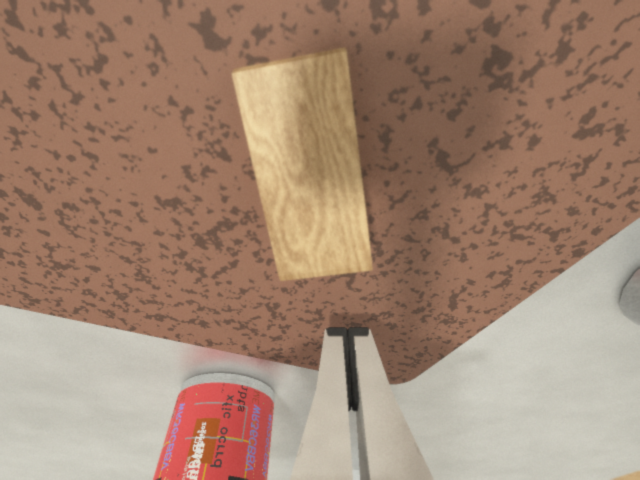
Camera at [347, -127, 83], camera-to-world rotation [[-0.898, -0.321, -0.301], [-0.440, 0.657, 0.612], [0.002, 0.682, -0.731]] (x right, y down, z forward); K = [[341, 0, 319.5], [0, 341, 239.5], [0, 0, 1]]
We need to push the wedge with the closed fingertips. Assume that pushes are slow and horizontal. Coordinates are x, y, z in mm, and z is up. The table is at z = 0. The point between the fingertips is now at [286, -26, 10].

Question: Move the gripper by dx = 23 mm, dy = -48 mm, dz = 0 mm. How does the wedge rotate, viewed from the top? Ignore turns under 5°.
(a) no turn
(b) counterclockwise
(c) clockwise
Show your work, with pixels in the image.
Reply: The push goes from [346, 333] to [358, 229].
In the image, it goes mostly up.
The center of mass is at [314, 191]. Projected to the push's height, it's at [313, 196].
The push's line passes right of the center of mass.
Pushing up, right of the center of mass, turns it counterclockwise.
Answer: b
